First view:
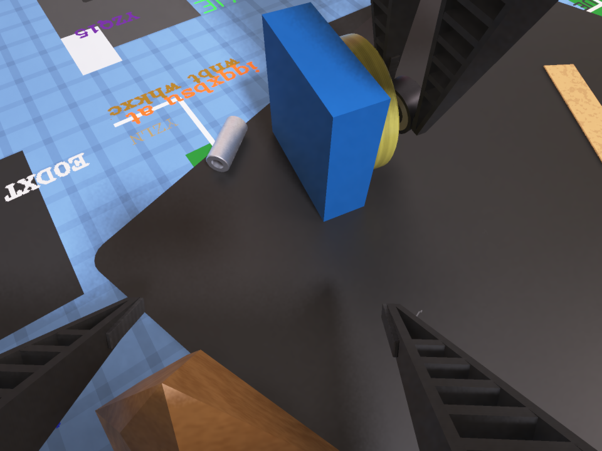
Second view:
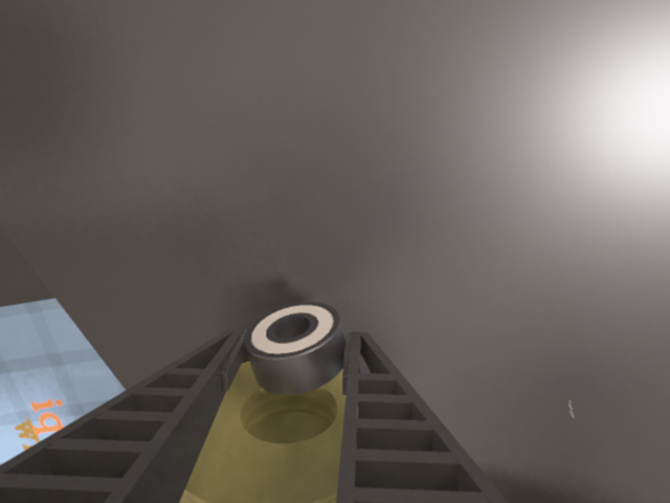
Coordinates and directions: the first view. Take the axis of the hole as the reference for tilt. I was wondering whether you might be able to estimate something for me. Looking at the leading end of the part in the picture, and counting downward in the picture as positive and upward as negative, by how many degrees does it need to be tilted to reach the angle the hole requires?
-12°
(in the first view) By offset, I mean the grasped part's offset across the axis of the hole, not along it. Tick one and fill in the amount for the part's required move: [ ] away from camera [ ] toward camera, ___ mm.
Away from camera, 0.7 mm
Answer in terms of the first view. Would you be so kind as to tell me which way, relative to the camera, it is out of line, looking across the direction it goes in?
Toward the camera
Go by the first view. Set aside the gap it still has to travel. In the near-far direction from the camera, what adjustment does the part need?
Move it farther from the camera.
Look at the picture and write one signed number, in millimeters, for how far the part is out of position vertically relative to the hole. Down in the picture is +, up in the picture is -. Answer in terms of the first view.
+3.5 mm
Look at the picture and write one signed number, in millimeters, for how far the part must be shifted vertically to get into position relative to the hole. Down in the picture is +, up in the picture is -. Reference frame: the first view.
-3.5 mm
